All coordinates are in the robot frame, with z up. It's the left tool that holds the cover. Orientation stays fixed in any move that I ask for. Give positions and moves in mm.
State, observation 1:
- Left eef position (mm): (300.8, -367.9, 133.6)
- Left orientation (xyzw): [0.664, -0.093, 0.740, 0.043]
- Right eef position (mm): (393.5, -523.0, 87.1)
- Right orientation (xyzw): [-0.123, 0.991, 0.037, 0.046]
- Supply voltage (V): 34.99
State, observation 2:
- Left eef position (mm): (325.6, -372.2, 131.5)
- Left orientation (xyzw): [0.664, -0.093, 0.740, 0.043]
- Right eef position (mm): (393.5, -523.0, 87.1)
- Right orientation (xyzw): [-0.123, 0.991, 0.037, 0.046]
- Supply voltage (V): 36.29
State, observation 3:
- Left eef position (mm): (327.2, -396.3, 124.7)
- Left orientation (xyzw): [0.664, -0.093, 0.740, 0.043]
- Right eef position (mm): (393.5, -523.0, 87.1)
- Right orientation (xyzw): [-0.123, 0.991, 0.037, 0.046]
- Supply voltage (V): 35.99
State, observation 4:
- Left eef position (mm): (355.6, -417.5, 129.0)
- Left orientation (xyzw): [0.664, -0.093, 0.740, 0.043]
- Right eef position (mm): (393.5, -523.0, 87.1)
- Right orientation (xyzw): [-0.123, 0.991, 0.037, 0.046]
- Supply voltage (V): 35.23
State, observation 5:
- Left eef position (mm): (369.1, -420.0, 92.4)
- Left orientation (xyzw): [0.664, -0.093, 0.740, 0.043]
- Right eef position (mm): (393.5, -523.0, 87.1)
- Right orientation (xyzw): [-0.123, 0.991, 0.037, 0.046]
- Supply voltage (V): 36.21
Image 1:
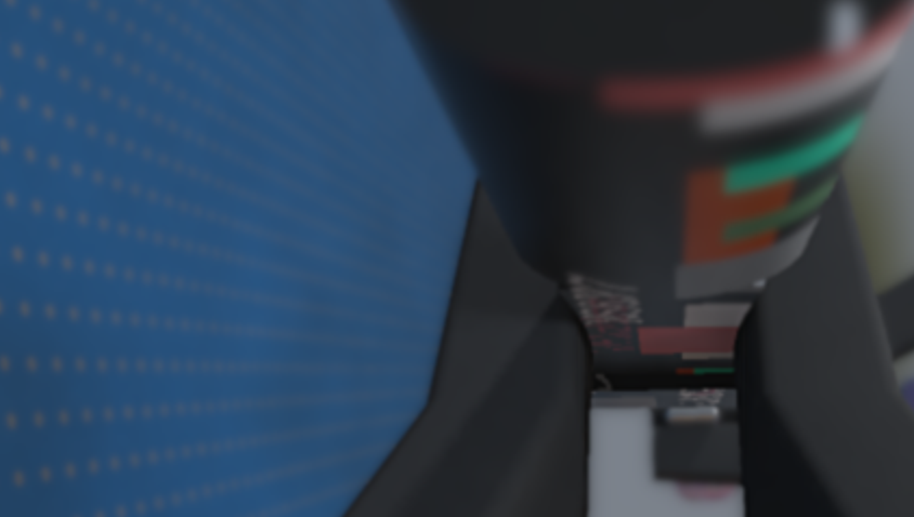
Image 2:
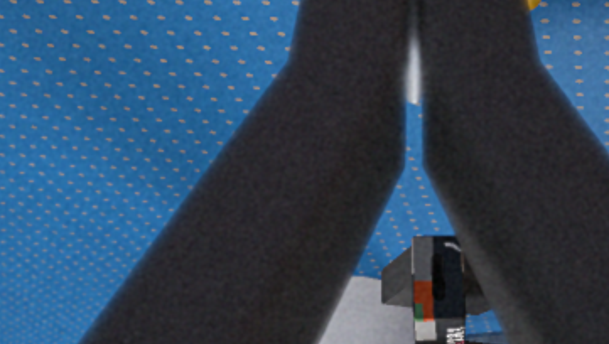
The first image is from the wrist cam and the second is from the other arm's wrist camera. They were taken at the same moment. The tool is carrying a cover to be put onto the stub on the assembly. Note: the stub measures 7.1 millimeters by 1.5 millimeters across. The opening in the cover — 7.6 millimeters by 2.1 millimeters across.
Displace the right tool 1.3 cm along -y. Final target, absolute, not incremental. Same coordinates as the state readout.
(393.5, -536.0, 87.1)

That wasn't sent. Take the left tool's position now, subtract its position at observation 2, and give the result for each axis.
(43.5, -47.8, -39.1)
